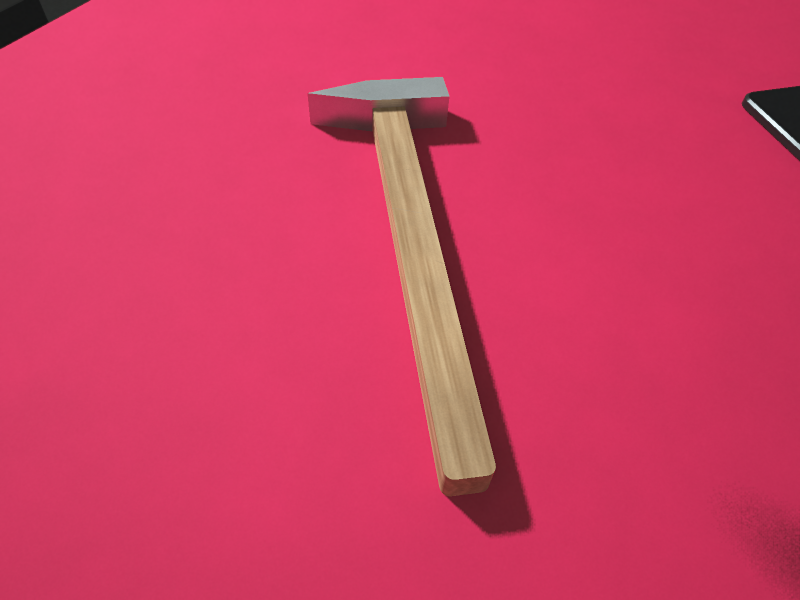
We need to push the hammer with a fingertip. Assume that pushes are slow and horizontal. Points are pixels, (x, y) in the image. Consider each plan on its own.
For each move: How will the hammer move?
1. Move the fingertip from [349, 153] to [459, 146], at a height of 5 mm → It slides, and turns counterclockwise by about 55° (seen from above).
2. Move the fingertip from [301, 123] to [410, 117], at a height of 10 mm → It slides, and turns clockwise by about 10° (seen from above).
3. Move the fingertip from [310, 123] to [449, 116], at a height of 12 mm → It slides, and turns clockwise by about 15° (seen from above).
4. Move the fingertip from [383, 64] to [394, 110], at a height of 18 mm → It slides along with almost no turn.
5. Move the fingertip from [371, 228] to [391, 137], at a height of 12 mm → It slides, and turns counterclockwise by about 15° (seen from above).
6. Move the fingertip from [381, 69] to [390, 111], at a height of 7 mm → It slides along with almost no turn.
